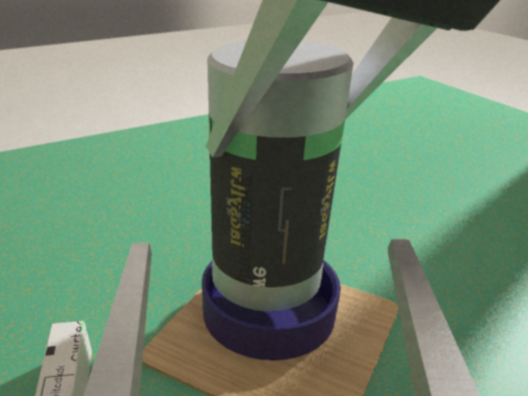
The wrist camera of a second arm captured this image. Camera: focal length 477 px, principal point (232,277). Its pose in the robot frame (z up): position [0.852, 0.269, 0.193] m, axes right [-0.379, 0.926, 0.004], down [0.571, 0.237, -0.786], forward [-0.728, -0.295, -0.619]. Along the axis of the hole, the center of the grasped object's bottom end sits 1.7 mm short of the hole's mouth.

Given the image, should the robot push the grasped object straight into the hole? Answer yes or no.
Yes. It's lined up and straight, so push it straight in.
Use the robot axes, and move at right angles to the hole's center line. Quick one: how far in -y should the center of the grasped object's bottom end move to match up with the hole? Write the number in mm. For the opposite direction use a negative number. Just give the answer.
-2.6
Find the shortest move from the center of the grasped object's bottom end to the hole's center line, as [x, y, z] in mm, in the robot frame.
[-0.6, 2.6, 0.0]
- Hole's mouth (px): (270,280)
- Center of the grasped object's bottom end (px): (266,277)
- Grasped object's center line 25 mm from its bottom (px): (268,240)
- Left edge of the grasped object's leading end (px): (216,274)
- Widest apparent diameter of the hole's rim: 124 px
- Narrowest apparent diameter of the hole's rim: 78 px
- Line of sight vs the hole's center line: 52°
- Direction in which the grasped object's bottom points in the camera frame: [-0.01, 0.79, 0.62]
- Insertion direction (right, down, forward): [0.00, 0.79, 0.62]
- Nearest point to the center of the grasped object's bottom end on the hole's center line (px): (270,278)
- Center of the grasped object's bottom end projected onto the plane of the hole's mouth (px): (266,280)
